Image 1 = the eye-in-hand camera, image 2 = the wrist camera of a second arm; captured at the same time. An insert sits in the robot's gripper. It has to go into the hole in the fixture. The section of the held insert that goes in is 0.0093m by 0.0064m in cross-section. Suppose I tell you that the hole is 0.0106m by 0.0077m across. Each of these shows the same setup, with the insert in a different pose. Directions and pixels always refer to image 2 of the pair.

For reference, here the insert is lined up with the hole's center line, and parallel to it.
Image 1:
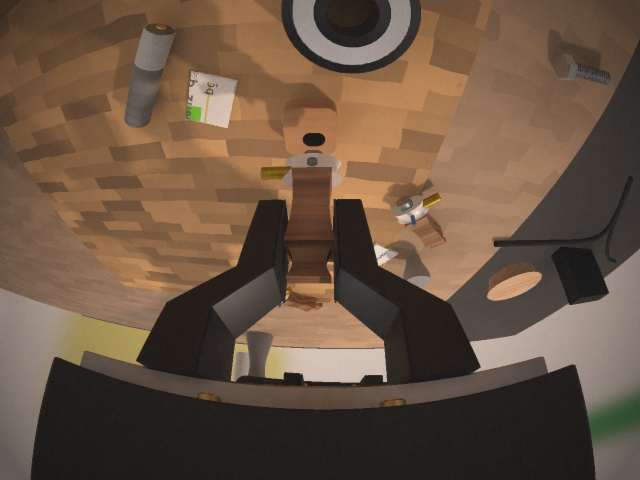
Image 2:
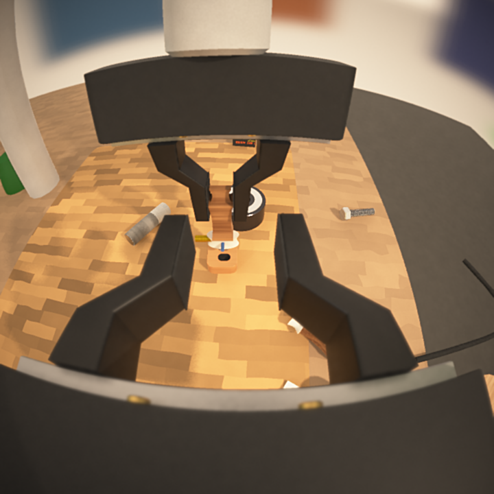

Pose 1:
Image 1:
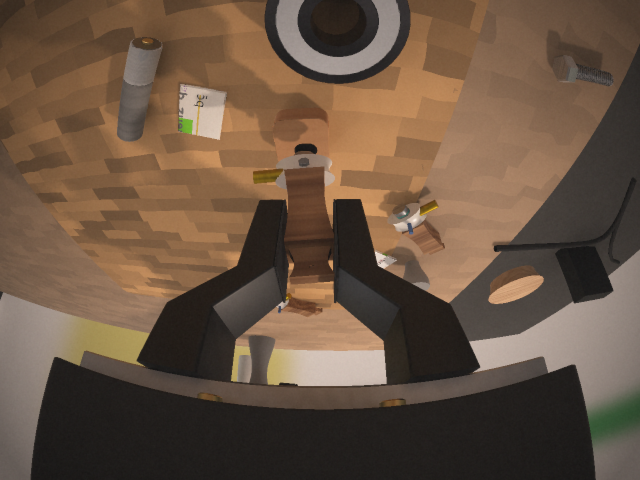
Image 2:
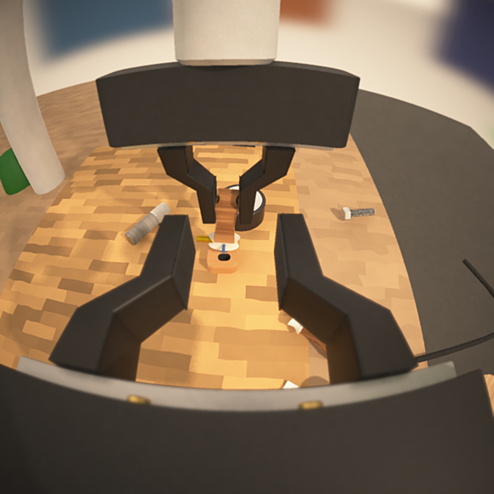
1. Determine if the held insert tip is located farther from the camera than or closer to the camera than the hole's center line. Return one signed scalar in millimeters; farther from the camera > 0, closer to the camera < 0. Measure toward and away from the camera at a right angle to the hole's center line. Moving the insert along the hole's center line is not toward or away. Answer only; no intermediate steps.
2.1
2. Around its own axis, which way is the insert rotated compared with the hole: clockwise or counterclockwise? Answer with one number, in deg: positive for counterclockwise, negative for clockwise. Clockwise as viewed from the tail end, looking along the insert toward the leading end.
-1
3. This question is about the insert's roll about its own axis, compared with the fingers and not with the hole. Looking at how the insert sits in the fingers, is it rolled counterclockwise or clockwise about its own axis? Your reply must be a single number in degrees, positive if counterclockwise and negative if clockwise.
0
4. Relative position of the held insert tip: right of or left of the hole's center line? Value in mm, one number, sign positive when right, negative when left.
-0.3
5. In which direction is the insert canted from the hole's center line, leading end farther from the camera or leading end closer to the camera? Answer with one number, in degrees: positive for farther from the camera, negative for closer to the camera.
0
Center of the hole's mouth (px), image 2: (224, 257)
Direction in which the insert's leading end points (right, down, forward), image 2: [-0.11, 0.61, 0.78]
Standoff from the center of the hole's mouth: 7.6 mm

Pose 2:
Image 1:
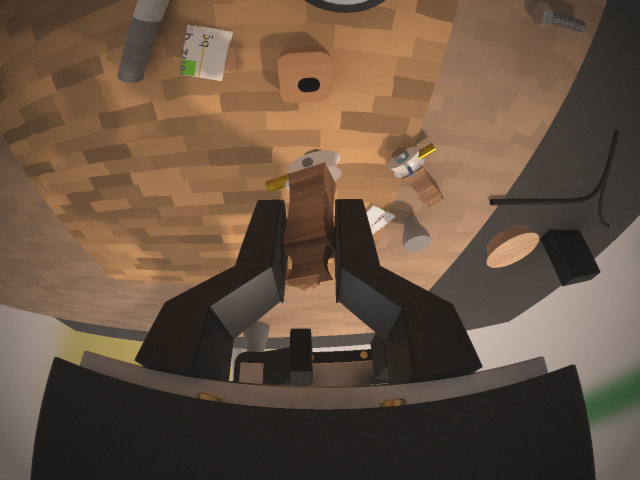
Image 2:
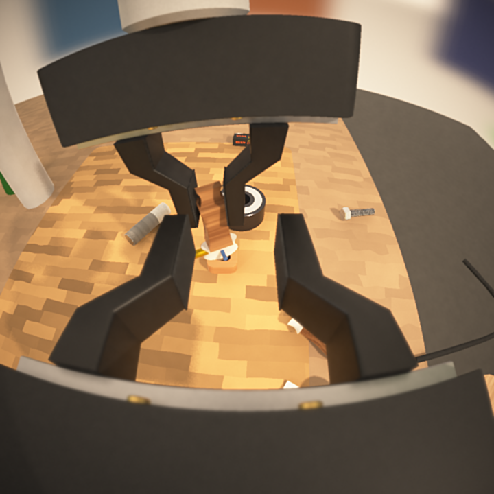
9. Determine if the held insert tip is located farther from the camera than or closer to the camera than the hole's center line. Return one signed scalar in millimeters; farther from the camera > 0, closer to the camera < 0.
-20.7
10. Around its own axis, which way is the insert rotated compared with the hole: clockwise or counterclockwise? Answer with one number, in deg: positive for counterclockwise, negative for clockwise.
21
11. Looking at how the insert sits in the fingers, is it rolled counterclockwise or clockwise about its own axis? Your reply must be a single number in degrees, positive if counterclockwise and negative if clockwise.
21
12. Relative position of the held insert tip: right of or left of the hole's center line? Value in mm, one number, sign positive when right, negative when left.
-1.7
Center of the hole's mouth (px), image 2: (224, 257)
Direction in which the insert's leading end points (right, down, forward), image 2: [0.06, 0.60, 0.80]
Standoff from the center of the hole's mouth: 29.7 mm

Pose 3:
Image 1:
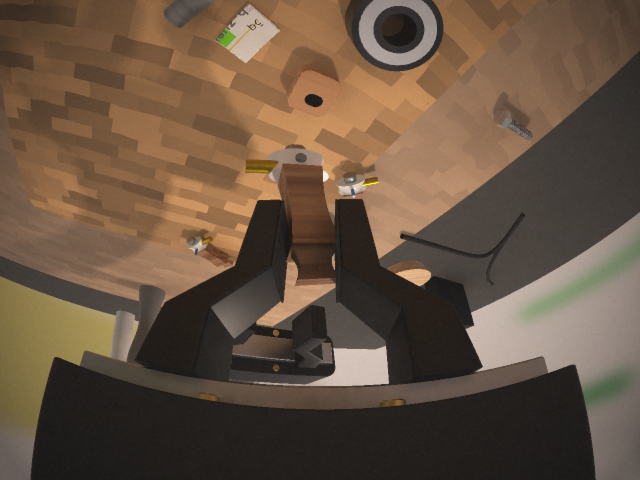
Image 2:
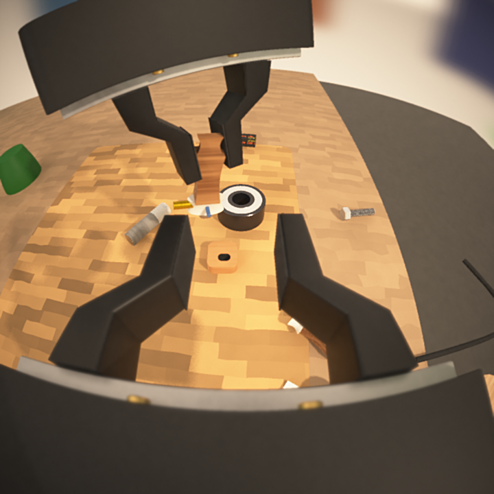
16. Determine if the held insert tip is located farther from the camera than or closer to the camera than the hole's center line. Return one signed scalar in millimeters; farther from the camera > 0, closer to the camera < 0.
-0.9
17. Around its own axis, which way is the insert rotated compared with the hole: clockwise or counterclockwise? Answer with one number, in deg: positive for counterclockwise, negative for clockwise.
13
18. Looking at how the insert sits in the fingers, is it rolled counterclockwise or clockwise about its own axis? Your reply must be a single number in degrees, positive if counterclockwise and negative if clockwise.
-16
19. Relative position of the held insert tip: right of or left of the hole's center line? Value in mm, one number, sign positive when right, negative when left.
-10.7
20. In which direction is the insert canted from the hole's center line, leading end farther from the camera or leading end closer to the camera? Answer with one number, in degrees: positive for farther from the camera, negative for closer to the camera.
1
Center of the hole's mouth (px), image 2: (224, 257)
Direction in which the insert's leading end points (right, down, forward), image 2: [-0.14, 0.59, 0.80]
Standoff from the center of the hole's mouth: 50.0 mm
